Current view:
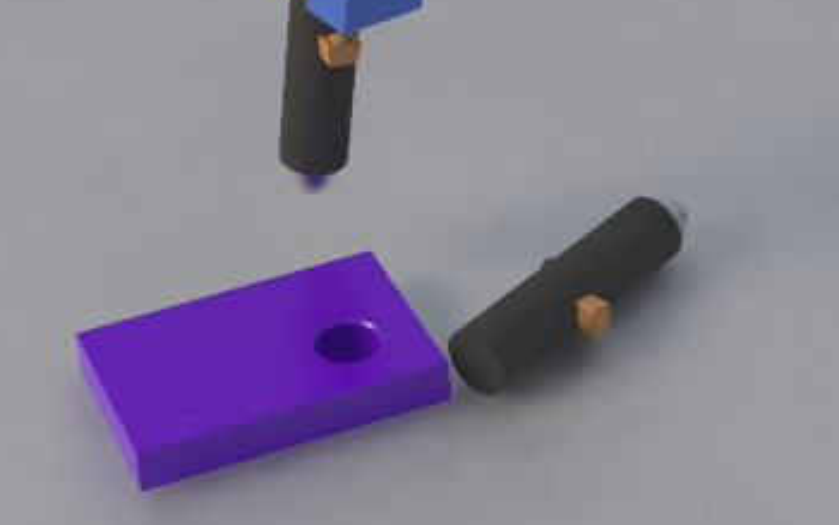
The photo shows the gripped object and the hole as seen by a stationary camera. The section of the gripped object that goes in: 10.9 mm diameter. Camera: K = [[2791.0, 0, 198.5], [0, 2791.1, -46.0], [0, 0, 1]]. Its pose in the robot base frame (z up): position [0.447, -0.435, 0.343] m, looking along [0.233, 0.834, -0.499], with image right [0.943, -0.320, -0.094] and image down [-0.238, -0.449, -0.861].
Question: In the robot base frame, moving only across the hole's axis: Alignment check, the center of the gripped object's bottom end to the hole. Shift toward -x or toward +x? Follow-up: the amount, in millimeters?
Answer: -x, 7.2 mm
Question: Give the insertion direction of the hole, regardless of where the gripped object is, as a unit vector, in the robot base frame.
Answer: [0.00, 0.00, -1.00]
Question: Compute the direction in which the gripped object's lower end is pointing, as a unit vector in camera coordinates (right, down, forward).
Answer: [-0.05, 0.87, 0.49]
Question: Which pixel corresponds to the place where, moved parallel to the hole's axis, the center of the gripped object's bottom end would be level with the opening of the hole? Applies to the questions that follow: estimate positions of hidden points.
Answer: (315, 229)
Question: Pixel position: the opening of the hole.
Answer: (347, 340)
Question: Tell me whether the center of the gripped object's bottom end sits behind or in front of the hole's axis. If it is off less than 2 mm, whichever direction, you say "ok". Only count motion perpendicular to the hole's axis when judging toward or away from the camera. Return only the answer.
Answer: behind
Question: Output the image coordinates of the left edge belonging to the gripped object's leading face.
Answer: (295, 185)
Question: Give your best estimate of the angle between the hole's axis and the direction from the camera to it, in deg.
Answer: 52°
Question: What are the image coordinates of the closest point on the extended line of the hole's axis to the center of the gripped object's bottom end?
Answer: (343, 294)
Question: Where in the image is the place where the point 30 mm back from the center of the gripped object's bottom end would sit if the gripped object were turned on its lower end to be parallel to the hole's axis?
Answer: (299, 60)
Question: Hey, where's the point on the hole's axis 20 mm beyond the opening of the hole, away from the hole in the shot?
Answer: (340, 256)
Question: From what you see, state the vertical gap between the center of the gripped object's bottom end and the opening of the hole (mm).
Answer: 11.0 mm
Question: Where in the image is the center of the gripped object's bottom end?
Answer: (311, 185)
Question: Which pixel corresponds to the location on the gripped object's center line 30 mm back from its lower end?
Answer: (321, 58)
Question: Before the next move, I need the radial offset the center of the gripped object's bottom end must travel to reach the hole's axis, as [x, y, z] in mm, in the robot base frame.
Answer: [-7.2, -36.5, 0.0]
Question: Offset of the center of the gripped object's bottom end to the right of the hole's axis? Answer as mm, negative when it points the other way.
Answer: -4.4
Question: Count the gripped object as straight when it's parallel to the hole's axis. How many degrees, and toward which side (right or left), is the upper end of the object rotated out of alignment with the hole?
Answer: 8° to the right
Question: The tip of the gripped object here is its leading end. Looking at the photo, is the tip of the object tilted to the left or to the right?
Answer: To the left.
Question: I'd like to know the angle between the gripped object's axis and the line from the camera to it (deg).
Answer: 56°
